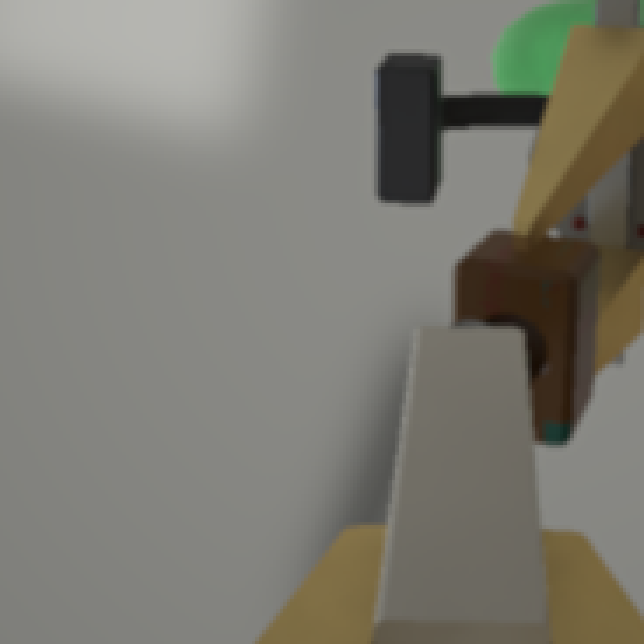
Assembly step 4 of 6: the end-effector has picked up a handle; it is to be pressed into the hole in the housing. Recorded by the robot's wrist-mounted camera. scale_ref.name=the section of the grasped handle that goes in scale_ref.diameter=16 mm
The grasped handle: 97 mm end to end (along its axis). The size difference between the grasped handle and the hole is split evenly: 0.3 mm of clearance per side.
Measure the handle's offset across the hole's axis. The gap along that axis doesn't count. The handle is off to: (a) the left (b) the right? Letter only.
a
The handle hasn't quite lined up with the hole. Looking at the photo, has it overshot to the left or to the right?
It has overshot to the left.
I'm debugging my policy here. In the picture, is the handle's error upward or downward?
Upward
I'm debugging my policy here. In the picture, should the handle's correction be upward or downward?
Downward
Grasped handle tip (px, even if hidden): (469, 353)
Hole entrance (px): (510, 349)
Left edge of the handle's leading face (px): (434, 353)
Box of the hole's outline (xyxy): [475, 314, 547, 384]
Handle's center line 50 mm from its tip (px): (466, 480)
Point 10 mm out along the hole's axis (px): (496, 368)
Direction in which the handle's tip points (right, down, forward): [0.00, -0.23, 0.97]
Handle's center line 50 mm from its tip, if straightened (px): (367, 477)
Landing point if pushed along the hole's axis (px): (489, 330)
